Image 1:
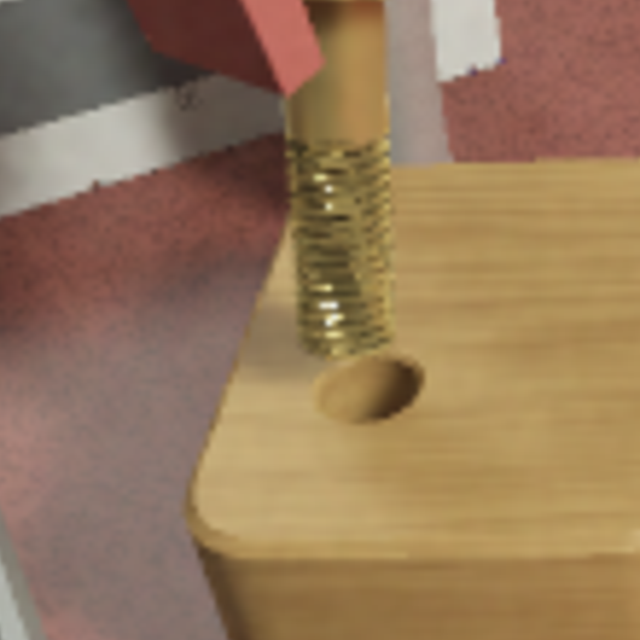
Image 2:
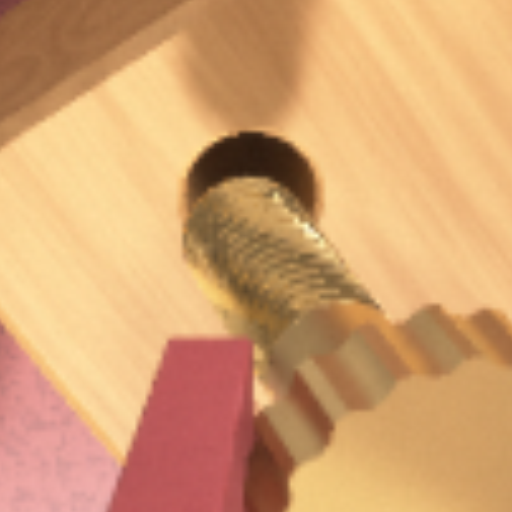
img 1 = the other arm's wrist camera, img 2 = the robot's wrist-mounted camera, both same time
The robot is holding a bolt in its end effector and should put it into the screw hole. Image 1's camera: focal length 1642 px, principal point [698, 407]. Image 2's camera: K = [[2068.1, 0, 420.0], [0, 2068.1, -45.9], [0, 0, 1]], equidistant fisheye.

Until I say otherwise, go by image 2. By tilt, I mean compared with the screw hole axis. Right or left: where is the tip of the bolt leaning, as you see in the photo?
left
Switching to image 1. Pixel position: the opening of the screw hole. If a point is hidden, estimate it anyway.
[367, 385]
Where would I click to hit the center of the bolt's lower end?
[347, 339]
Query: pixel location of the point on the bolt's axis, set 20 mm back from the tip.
[340, 187]
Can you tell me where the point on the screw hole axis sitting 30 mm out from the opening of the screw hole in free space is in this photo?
[320, 184]
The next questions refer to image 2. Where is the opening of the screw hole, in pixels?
[250, 196]
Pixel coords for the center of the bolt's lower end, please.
[241, 233]
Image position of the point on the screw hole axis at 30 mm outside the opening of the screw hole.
[274, 344]
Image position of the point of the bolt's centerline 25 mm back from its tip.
[326, 353]
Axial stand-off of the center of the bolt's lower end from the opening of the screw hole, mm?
8.3 mm
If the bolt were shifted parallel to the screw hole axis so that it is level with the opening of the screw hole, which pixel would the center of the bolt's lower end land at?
[236, 196]
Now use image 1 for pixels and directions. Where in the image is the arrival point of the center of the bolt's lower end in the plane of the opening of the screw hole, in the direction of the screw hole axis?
[359, 391]
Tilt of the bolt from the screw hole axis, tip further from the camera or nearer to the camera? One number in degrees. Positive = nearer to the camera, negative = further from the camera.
8.6
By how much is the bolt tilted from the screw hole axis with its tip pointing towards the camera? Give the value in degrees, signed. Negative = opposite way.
8.6
